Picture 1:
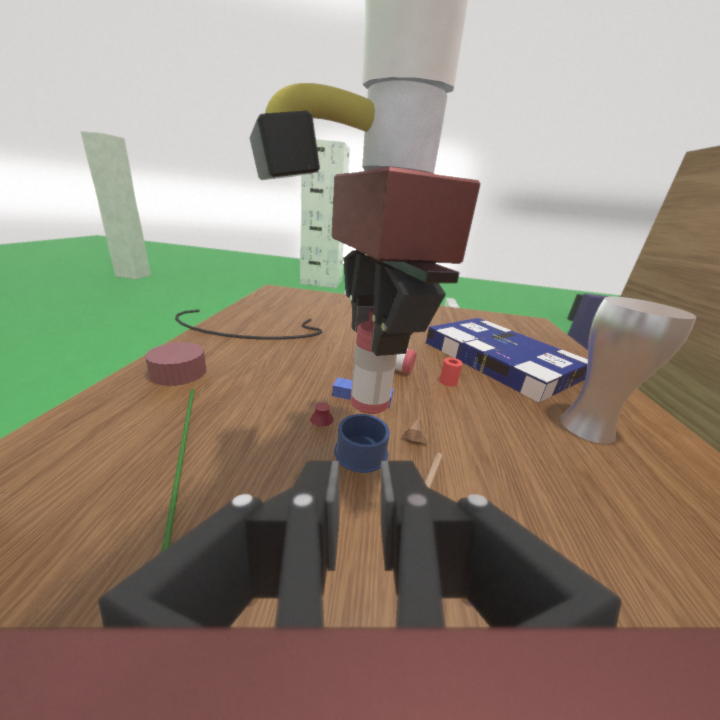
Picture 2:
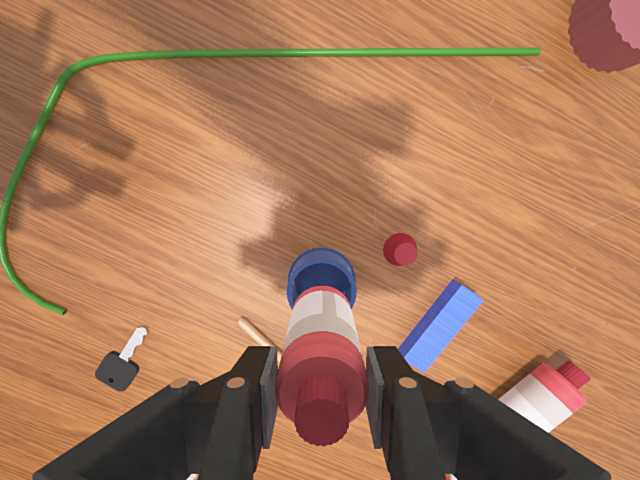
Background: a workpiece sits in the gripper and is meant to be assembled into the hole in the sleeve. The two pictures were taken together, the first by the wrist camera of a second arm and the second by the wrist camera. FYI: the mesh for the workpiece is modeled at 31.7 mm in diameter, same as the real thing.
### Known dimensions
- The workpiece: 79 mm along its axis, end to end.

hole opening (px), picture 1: (364, 429)
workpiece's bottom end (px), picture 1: (369, 403)
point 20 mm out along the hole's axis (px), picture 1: (366, 410)
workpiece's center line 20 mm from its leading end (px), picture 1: (372, 383)
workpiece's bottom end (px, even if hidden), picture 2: (322, 312)
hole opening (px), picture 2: (321, 292)
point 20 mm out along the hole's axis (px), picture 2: (321, 304)
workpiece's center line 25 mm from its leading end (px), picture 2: (321, 333)
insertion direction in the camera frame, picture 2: [0.00, -0.21, 0.98]
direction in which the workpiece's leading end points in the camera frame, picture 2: [0.00, -0.21, 0.98]
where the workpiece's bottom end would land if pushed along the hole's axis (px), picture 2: (321, 296)
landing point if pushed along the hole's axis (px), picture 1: (366, 428)

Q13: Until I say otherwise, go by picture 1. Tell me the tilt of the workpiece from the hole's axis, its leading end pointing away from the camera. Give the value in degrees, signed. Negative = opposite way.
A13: 0.0

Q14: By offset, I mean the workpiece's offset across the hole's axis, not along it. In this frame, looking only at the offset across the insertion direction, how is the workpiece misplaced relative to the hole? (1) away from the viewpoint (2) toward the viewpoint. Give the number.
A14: 1

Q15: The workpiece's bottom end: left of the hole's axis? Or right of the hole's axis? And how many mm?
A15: right, 2 mm

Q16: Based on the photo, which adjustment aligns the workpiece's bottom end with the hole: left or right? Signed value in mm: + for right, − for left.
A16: -2
